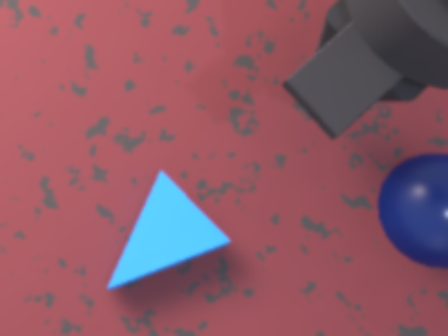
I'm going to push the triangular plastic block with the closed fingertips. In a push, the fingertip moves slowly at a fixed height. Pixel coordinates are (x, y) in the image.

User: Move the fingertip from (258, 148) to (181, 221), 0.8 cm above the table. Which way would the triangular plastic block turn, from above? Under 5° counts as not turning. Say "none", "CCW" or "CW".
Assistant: none
